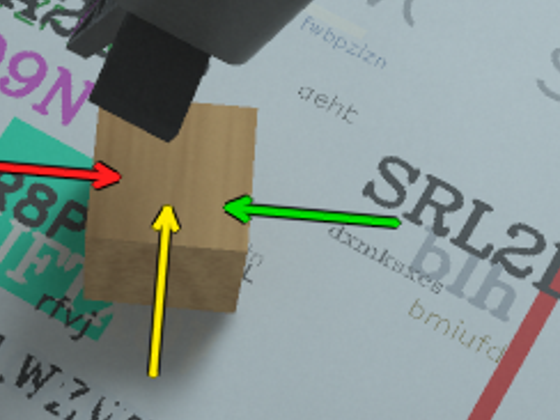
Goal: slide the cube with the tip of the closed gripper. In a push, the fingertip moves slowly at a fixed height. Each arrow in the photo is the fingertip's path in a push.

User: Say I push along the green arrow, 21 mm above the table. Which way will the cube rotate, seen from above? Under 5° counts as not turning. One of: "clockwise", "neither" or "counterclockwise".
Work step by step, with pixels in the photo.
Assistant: The push goes from (395, 222) to (228, 207).
In the photo, it goes mostly left.
The center of mass is at (168, 205).
The push's line passes through the center of mass.
Pushing left, through the center of mass, slides it with almost no turn.
Answer: neither
